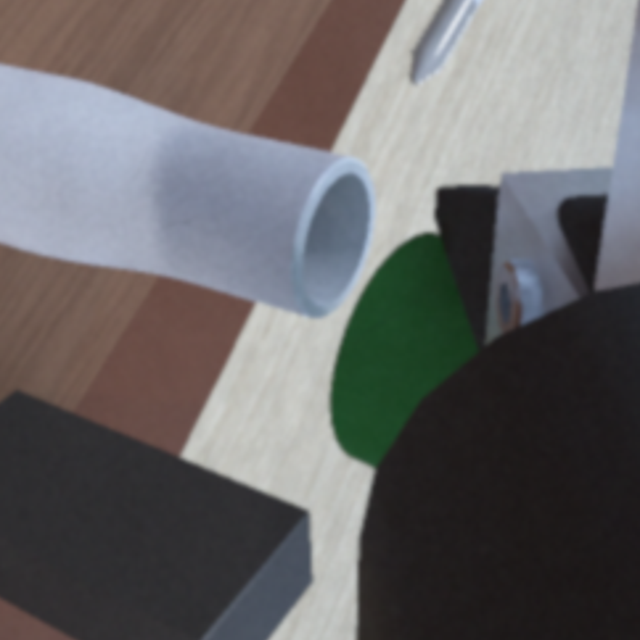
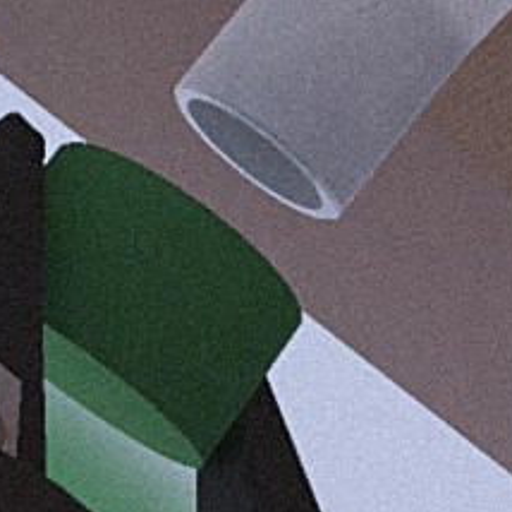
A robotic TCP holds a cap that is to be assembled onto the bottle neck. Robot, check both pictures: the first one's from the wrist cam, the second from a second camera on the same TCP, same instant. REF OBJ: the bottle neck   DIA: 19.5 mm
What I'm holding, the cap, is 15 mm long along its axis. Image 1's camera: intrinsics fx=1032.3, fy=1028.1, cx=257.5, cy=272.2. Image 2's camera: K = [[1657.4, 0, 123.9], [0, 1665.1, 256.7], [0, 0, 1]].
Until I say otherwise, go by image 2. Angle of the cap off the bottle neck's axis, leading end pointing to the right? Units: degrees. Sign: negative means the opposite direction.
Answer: -2.5

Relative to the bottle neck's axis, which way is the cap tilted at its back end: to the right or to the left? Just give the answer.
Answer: Right

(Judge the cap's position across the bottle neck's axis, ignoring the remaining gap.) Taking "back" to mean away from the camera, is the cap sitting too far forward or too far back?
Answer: too far forward

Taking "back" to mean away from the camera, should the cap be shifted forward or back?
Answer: back

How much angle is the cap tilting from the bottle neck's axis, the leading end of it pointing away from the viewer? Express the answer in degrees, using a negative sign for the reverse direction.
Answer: +4.9

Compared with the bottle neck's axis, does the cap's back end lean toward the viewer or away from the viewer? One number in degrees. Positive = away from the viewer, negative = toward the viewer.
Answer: -4.9
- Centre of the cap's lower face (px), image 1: (397, 346)
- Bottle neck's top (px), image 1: (337, 239)
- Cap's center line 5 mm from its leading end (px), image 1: (438, 361)
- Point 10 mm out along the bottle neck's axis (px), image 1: (416, 260)
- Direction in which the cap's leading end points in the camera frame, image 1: [-0.78, -0.29, 0.56]
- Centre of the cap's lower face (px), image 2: (179, 236)
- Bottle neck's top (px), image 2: (254, 155)
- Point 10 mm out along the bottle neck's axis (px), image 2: (188, 237)
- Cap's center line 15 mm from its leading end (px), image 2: (77, 375)
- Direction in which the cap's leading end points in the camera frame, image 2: [0.58, -0.78, 0.22]
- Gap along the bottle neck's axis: 12 mm
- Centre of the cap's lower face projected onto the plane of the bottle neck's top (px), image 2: (265, 128)
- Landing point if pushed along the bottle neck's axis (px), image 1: (300, 316)

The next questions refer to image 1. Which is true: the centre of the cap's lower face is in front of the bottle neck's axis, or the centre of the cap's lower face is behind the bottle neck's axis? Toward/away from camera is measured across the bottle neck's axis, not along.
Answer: In front

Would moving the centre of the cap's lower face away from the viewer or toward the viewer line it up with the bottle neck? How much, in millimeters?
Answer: Away, 4 mm
